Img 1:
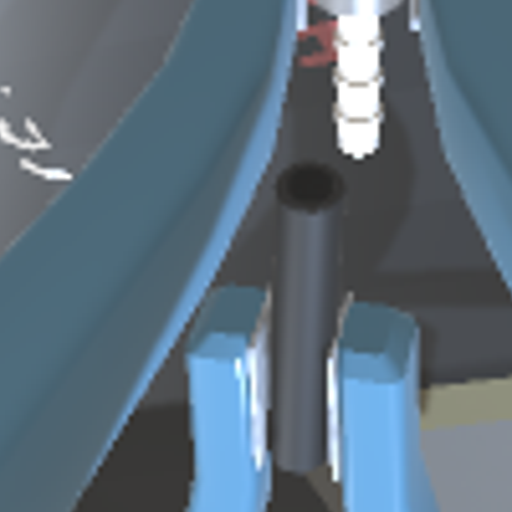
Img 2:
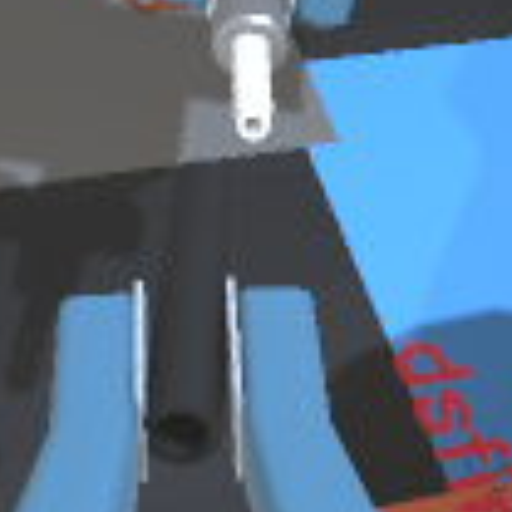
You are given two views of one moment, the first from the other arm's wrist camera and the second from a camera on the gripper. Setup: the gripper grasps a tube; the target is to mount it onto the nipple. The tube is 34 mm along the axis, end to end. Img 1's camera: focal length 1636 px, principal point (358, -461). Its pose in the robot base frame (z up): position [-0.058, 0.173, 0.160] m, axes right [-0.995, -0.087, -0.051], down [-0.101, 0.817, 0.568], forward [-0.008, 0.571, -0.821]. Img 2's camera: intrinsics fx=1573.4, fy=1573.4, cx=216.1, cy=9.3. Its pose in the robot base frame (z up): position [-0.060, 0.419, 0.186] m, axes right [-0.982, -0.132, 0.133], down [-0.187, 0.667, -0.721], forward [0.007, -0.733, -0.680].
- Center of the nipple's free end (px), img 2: (253, 126)
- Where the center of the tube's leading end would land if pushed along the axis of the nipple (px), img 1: (309, 120)
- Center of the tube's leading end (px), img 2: (204, 185)
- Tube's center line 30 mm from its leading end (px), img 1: (300, 412)
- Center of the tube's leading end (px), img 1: (310, 184)
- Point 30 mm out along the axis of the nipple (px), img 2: (261, 309)
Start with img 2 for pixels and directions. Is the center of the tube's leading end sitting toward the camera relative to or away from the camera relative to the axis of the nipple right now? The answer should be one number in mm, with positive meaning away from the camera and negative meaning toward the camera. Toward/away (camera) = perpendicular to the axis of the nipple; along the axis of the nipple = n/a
2
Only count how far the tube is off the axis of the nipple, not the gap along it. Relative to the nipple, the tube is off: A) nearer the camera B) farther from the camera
B
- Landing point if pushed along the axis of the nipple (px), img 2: (204, 144)
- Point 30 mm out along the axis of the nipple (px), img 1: (358, 391)
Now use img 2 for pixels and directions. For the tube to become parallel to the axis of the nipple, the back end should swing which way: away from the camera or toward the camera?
Toward
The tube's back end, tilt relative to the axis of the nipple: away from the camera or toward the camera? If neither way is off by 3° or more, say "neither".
neither
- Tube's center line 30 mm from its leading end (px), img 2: (184, 396)
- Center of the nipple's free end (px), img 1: (358, 143)
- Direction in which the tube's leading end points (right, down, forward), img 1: [0.05, -0.93, -0.37]
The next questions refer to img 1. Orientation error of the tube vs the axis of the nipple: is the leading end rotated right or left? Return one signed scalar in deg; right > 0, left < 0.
2.5
